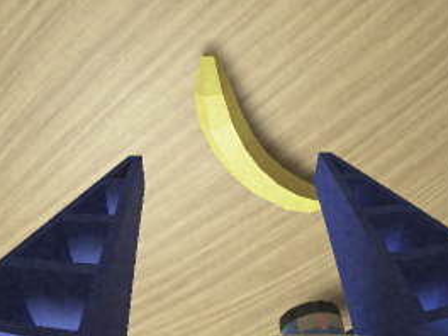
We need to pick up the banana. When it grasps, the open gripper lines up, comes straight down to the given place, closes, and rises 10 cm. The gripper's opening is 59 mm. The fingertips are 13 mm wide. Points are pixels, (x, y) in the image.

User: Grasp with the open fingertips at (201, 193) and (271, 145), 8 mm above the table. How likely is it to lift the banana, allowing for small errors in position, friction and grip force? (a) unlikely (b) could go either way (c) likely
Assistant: c
